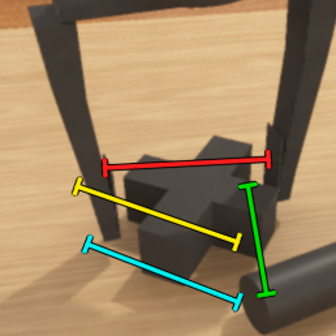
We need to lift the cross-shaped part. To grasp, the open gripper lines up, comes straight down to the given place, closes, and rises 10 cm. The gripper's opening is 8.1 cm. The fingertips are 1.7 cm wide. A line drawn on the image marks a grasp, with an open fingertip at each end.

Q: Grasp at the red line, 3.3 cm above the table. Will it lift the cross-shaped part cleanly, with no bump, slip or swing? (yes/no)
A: no
